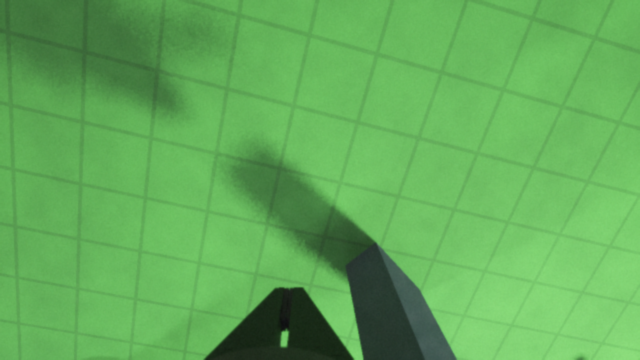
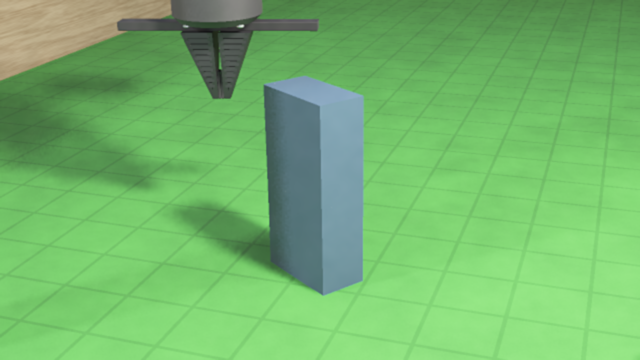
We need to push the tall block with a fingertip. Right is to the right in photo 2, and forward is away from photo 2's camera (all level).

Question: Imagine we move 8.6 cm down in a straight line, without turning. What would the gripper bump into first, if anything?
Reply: Nothing
